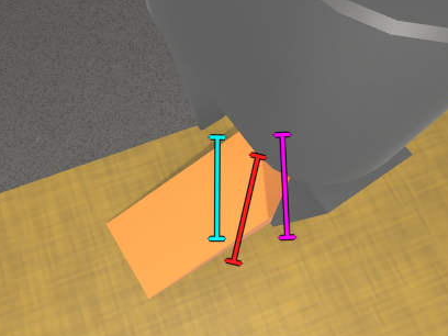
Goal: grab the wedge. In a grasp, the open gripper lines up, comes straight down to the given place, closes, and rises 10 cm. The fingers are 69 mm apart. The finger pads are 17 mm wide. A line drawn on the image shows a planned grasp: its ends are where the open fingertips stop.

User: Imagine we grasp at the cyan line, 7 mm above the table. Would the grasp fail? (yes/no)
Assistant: yes
